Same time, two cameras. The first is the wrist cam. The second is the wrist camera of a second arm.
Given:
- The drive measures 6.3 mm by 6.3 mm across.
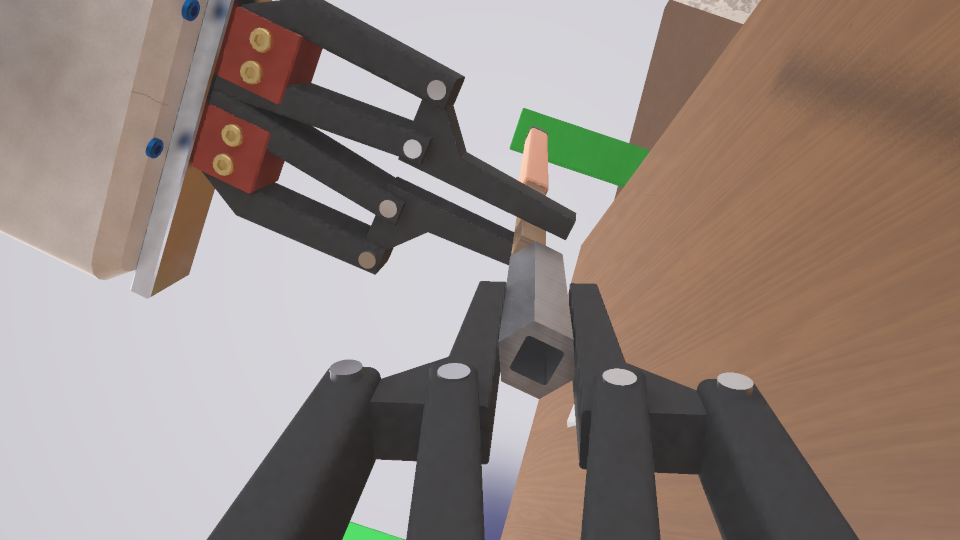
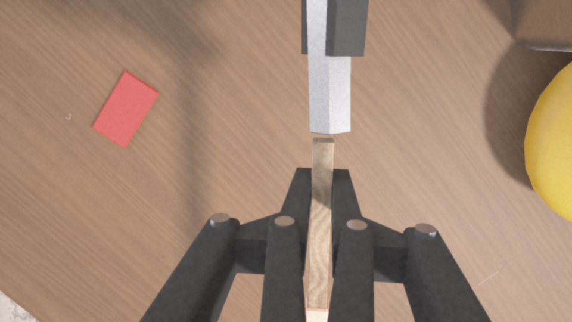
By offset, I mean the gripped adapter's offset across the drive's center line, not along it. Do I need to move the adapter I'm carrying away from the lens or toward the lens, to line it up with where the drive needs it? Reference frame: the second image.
I need to move it toward the lens.
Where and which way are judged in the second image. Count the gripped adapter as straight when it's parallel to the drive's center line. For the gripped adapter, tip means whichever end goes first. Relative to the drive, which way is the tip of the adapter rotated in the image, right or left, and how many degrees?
Right, 3 degrees
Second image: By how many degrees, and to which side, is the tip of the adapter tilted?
3° to the right
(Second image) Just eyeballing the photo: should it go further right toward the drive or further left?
It should go further left.
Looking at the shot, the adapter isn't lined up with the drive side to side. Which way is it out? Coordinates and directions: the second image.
Right
